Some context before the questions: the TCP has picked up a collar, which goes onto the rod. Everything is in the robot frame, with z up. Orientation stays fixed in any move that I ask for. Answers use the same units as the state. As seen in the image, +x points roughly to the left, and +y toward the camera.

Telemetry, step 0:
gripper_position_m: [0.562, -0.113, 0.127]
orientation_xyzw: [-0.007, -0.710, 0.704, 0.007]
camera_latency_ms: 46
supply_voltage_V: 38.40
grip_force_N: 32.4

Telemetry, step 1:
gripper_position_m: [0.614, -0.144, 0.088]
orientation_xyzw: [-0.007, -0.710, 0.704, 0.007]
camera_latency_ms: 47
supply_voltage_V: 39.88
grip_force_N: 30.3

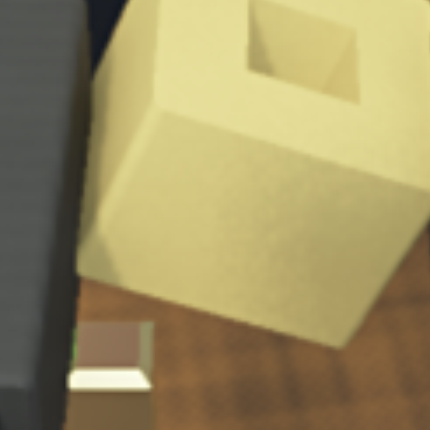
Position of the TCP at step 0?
[0.562, -0.113, 0.127]
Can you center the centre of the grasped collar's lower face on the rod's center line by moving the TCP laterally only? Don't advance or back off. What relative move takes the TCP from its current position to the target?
[0.009, -0.001, 0.000]
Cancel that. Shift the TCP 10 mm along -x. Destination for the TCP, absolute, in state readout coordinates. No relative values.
[0.604, -0.144, 0.088]
